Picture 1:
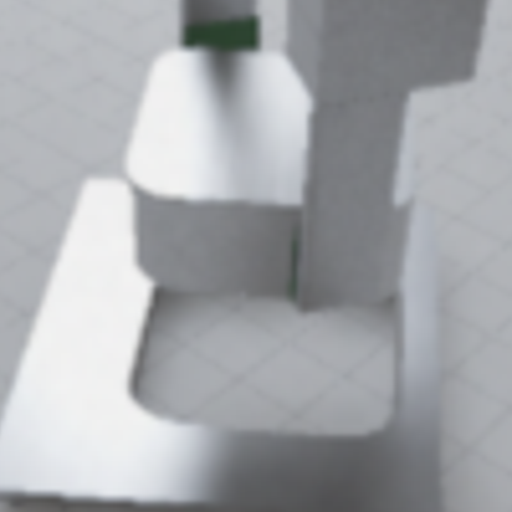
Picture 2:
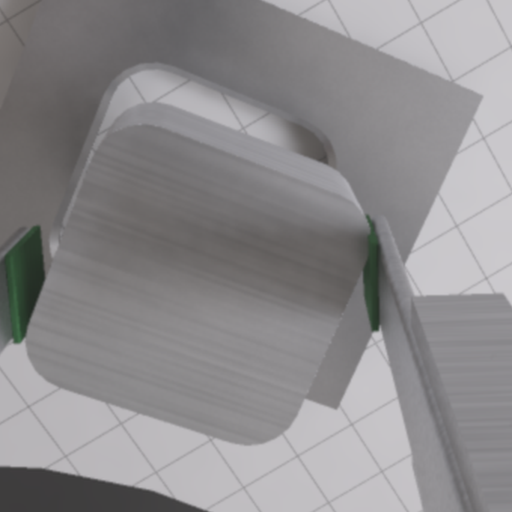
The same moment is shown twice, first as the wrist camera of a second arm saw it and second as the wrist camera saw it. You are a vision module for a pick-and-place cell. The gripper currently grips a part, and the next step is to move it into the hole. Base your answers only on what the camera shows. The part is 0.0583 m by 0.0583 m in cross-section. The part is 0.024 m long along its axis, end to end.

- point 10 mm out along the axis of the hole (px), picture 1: (272, 304)
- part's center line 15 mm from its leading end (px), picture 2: (200, 275)
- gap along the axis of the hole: 3.38 cm
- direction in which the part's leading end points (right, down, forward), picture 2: [-0.09, -0.22, 0.97]
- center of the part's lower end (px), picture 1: (275, 215)
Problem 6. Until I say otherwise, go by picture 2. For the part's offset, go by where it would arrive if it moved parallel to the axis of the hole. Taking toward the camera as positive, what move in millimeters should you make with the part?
0.9 mm
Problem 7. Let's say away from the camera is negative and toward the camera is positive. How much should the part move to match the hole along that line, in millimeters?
+0.9 mm
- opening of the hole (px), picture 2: (194, 205)
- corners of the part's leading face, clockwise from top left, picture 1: (163, 135), (401, 155), (403, 308), (125, 286)
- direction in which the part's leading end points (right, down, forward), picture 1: [-0.09, 0.70, 0.70]
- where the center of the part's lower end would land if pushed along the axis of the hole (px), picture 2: (204, 209)
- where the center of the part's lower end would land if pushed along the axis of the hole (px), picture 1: (272, 328)
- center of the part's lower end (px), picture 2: (202, 251)
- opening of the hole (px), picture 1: (271, 336)
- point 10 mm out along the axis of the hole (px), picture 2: (193, 216)
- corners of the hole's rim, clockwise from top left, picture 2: (127, 55), (343, 144), (255, 342), (43, 267)
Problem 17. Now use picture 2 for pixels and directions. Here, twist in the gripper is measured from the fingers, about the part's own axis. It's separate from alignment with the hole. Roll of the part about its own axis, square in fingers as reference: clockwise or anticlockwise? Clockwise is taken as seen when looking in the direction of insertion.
clockwise
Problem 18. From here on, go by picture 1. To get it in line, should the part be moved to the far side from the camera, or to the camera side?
To the camera side, 2.8 mm.
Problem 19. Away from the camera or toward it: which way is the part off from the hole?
away
